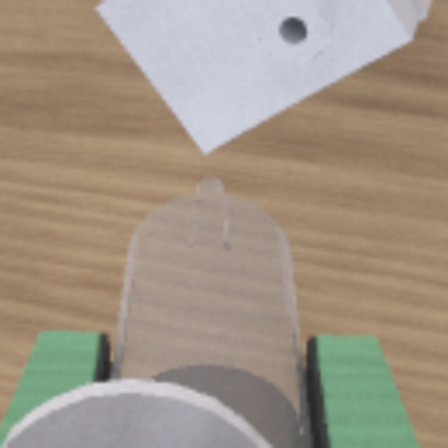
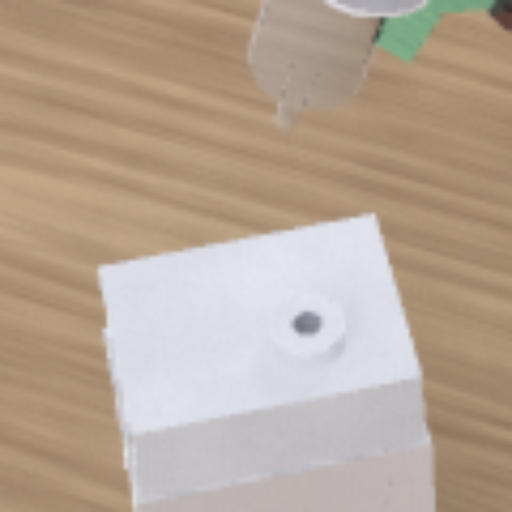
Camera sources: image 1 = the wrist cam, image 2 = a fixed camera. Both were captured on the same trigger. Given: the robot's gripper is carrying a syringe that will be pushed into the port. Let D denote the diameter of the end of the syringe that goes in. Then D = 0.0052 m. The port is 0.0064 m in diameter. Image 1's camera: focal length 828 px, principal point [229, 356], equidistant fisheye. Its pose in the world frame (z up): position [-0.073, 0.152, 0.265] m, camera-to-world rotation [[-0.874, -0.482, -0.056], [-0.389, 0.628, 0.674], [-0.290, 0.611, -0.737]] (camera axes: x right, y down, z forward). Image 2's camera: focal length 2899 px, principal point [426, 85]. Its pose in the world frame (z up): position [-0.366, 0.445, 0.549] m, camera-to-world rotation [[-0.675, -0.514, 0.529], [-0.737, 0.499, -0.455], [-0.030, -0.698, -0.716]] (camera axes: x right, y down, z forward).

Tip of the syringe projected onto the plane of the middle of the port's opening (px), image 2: [307, 347]
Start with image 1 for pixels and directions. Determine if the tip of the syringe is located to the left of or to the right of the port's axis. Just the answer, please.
Right
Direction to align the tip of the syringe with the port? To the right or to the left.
Left
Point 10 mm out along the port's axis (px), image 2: [304, 292]
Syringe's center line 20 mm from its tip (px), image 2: [307, 60]
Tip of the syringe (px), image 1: [210, 188]
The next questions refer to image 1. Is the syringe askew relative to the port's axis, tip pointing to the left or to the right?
Left
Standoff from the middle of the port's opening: 67 mm
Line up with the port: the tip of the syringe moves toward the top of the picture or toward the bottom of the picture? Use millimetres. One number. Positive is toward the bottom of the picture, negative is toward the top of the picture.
-6
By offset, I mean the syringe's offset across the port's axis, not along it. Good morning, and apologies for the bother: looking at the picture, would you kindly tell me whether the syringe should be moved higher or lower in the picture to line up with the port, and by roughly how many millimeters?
Higher, by 6 mm
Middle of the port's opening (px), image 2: [307, 323]
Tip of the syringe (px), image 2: [286, 121]
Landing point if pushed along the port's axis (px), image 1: [303, 55]
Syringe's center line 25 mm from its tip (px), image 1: [209, 286]
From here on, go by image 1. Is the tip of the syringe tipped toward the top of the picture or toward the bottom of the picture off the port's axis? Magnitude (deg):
2° up
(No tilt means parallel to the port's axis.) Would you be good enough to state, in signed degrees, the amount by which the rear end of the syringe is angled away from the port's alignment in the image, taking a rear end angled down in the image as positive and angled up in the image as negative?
+2°
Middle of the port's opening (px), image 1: [293, 30]
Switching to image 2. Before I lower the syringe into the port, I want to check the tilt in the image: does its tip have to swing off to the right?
Yes
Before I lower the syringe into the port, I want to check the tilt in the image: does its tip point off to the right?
No
